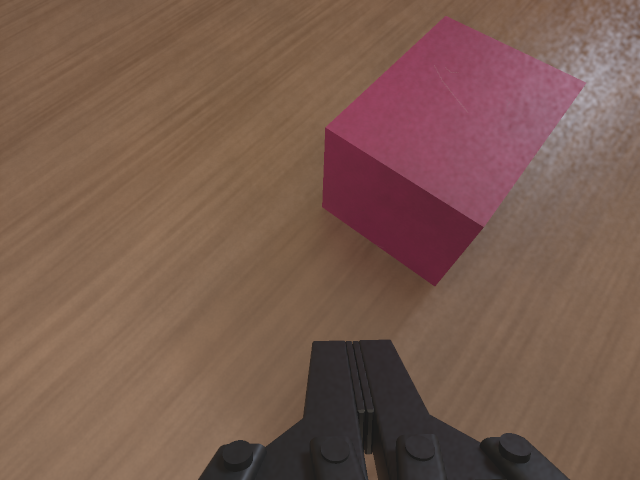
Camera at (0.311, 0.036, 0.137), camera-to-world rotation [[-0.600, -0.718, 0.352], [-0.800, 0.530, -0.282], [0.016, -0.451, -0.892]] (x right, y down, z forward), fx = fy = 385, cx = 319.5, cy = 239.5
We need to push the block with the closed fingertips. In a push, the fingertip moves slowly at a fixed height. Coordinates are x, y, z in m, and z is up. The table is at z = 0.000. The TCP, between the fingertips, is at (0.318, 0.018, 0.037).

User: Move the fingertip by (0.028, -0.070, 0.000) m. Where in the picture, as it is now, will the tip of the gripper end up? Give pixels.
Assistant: (463, 158)

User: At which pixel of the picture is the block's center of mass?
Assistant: (440, 151)

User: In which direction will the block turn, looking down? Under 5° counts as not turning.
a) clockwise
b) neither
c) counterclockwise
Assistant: c

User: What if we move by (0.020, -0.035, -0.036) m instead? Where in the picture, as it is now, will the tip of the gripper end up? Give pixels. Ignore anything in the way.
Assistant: (381, 275)

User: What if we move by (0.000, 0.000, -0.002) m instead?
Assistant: (351, 359)

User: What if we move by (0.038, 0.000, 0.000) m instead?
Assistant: (268, 249)

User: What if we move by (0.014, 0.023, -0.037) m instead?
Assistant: (260, 386)

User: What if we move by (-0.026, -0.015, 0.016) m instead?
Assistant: (496, 403)

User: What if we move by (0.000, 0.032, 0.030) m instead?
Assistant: (213, 448)
